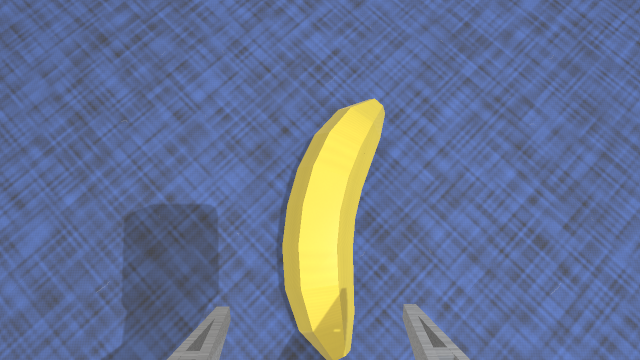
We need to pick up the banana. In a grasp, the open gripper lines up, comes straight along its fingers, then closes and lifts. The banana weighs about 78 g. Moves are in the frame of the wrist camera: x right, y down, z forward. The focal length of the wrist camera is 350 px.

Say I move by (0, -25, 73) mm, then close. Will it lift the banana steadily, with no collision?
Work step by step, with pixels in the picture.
Open fingertips: (266, 210) and (369, 209)
Their height above the table: 12 mm
Way in: clear.
The fingers overlap it by 22 mm from their tips.
Width at the pads: 36 mm
Once gripped, the pads press on it about 10° from head-on.
Weight: about 78 g
Center of mass: (330, 213)
The pads can hold that.
Answer: Yes.
